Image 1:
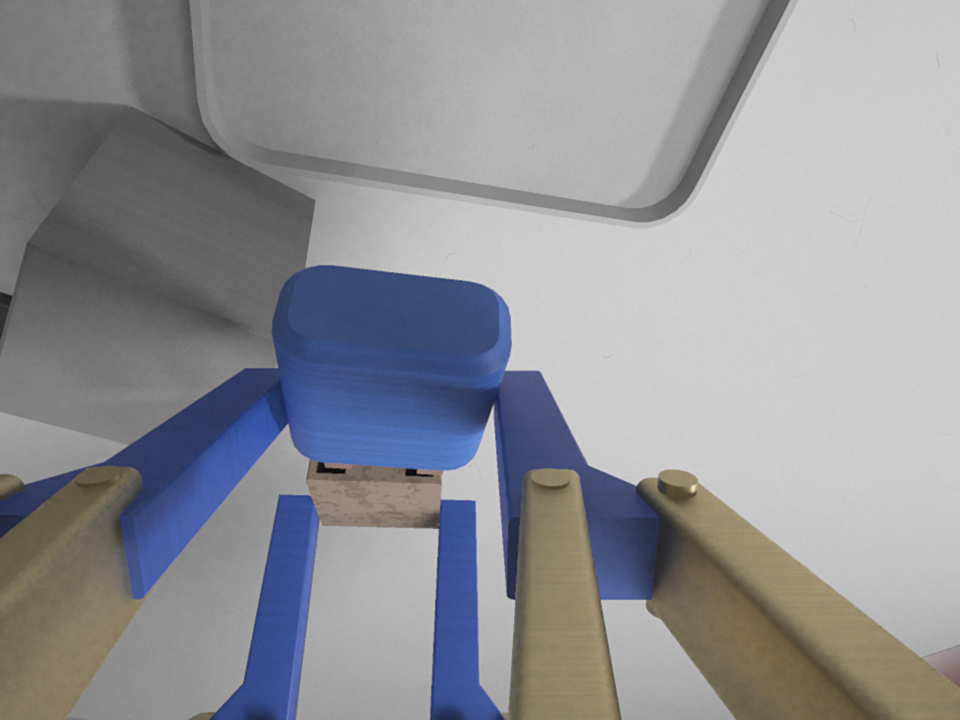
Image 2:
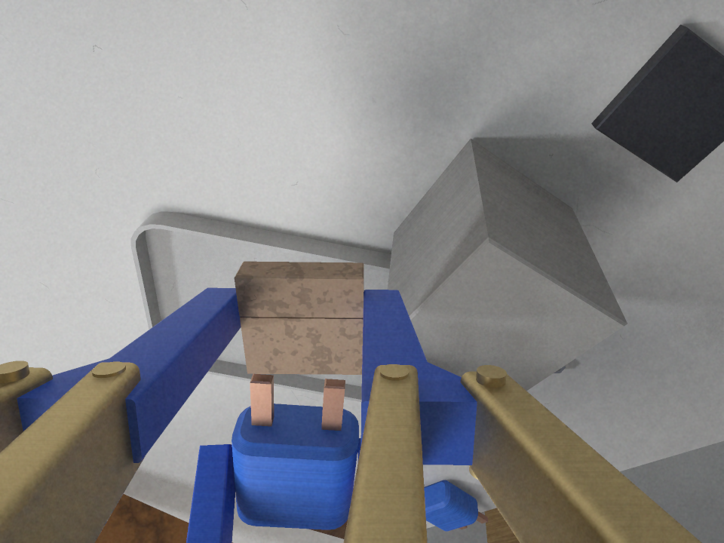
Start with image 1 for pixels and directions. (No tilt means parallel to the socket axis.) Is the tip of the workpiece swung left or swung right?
It's swung left.
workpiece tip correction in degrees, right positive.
5
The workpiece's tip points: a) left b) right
a
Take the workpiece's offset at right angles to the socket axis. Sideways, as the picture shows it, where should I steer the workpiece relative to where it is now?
Further left
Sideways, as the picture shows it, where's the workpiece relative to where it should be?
Too far right
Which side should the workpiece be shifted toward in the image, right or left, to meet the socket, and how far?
Left, 2 mm
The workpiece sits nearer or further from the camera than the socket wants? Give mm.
Nearer, 2 mm.
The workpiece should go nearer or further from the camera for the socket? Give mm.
Further, 2 mm.
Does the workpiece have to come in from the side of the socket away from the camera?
No
